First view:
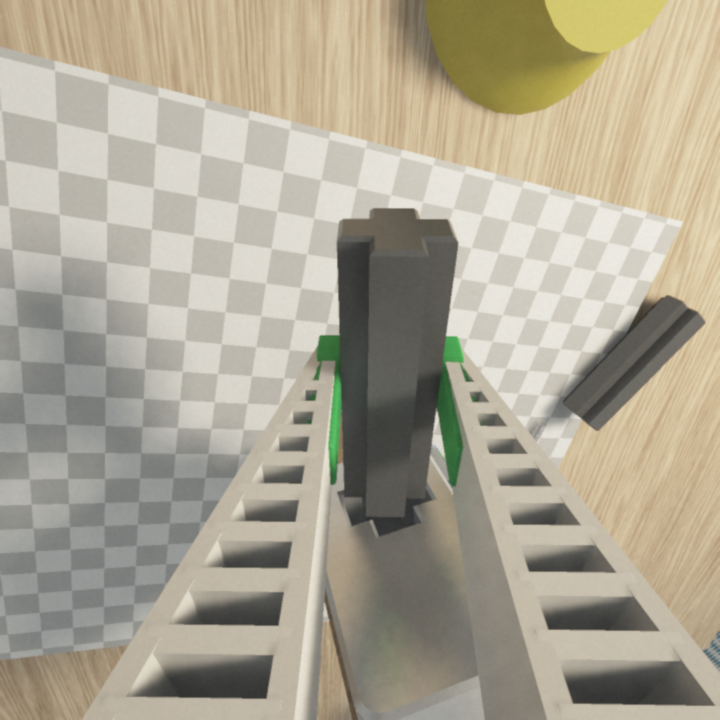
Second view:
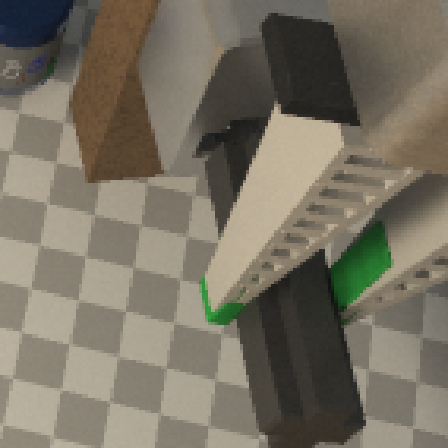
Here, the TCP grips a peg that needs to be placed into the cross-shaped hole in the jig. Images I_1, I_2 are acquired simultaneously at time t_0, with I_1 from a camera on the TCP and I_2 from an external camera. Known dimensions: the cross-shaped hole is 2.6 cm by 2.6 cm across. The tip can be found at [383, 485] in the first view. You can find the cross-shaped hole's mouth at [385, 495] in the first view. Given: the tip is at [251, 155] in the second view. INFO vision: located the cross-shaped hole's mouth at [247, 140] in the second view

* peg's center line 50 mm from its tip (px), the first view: [390, 354]
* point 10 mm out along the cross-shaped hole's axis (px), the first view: [382, 472]
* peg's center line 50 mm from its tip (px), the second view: [287, 316]
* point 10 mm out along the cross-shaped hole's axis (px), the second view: [256, 173]
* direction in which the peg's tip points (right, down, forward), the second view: [-0.03, -0.78, 0.62]
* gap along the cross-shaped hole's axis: 5 mm
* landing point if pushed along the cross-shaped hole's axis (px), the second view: [247, 140]
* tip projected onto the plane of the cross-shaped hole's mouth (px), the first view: [385, 495]

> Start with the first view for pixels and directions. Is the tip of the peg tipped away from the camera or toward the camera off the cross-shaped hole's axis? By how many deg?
away, 6.6°

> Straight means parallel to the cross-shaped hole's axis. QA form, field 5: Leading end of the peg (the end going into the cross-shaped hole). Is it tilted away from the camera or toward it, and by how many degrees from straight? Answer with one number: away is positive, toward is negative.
6.6°

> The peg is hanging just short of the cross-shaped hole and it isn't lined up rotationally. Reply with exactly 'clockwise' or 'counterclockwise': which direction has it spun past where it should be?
clockwise

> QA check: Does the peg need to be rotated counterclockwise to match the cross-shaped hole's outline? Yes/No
Yes

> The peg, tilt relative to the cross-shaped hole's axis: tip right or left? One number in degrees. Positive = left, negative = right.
+7.1

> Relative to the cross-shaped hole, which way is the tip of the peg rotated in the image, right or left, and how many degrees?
Left, 7.1 degrees

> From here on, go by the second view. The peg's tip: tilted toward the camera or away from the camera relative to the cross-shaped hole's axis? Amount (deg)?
away, 9.3°

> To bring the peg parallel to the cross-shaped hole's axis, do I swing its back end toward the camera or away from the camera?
away
